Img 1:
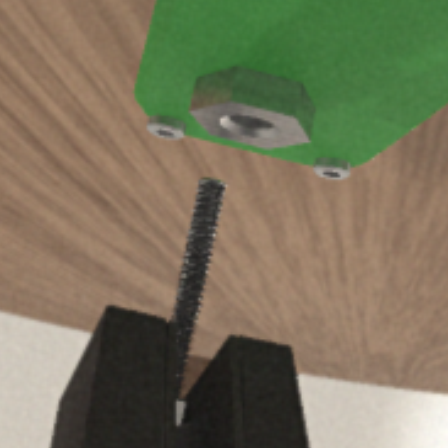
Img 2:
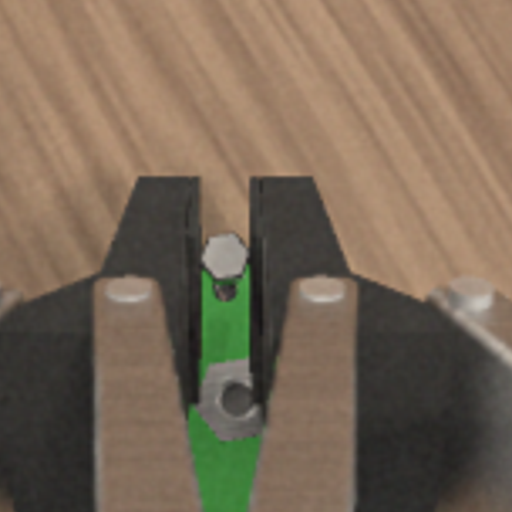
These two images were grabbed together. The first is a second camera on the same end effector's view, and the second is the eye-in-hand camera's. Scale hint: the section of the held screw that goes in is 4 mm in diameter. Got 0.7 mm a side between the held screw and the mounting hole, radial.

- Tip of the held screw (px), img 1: (212, 181)
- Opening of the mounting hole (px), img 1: (250, 127)
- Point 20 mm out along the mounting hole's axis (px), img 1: (216, 300)
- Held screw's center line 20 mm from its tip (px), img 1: (182, 329)
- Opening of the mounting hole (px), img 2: (237, 399)
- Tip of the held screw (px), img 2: (225, 290)
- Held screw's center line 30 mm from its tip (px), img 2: (225, 258)
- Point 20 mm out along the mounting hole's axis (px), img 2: (239, 393)
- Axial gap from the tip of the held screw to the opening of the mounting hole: 3 mm
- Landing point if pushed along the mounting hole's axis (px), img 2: (225, 292)
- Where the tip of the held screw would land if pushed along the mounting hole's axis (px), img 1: (216, 163)

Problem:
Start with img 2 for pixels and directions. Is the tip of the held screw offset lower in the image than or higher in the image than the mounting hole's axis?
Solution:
Higher

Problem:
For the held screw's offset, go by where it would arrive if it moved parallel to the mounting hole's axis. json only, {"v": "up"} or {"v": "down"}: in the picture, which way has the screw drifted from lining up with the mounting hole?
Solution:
{"v": "up"}

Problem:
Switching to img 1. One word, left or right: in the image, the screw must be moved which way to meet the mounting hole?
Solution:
right

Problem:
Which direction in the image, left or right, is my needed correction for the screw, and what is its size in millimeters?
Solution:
Right, 3 mm

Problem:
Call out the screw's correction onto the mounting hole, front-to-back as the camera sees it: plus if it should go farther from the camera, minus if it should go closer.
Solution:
-17 mm
